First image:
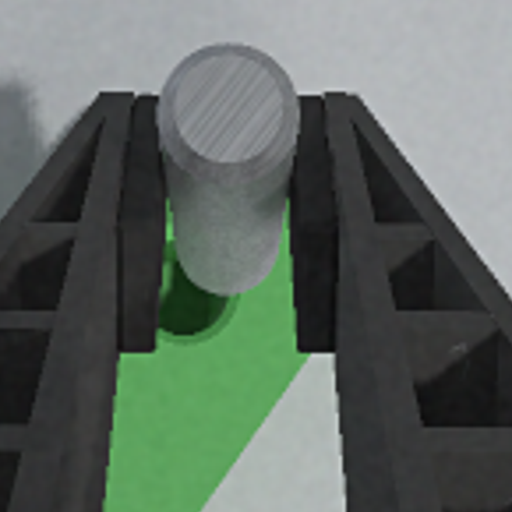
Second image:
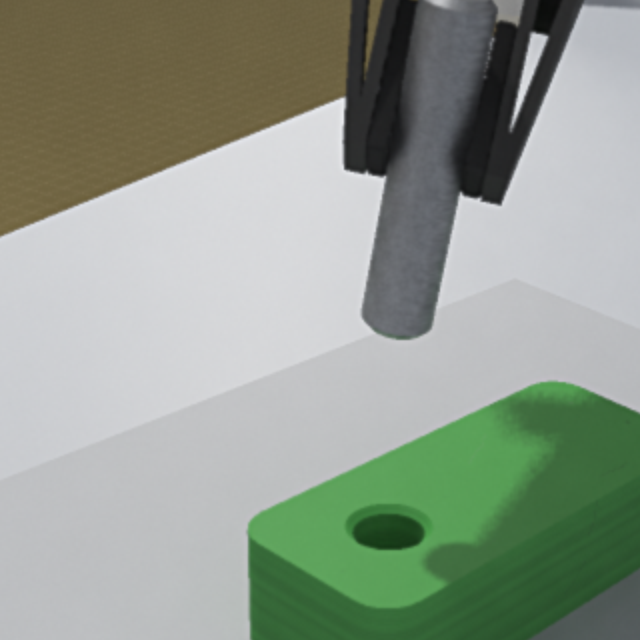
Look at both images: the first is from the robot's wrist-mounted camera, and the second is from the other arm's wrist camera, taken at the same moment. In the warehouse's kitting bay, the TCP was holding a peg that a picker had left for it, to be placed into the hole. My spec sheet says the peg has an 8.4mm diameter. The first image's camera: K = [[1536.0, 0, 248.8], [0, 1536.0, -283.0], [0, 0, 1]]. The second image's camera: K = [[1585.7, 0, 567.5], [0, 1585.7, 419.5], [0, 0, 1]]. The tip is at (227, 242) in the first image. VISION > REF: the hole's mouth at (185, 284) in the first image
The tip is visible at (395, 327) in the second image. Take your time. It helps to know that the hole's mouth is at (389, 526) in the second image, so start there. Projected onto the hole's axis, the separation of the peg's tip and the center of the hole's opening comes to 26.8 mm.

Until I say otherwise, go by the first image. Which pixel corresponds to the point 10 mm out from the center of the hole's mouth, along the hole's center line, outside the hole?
(199, 266)
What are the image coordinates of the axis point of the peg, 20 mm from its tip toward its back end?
(227, 185)
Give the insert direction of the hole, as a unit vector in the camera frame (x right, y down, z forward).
[-0.16, 0.48, 0.86]
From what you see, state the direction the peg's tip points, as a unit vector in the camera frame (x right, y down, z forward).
[-0.01, 0.49, 0.87]
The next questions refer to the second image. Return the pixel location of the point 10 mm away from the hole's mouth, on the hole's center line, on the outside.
(390, 456)
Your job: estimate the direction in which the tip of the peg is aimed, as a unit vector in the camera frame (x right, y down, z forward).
[-0.22, 0.85, 0.47]
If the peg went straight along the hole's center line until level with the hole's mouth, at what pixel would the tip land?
(389, 522)
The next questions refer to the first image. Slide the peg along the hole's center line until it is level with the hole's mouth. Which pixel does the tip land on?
(185, 294)
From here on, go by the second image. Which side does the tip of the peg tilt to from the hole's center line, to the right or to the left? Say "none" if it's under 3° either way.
left
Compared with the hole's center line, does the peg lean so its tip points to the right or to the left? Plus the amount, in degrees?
left, 9°
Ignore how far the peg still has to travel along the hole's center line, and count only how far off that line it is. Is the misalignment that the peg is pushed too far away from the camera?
Yes
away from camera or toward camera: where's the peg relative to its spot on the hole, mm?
away from camera, 0.9 mm
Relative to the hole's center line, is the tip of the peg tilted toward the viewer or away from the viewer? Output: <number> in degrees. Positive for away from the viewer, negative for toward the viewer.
1
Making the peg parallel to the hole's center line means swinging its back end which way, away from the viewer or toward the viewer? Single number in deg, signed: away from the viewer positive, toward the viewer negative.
1
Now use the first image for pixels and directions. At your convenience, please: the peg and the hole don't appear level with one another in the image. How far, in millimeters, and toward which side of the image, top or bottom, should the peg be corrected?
Toward the top, 0.9 mm
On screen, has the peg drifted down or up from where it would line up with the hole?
Down
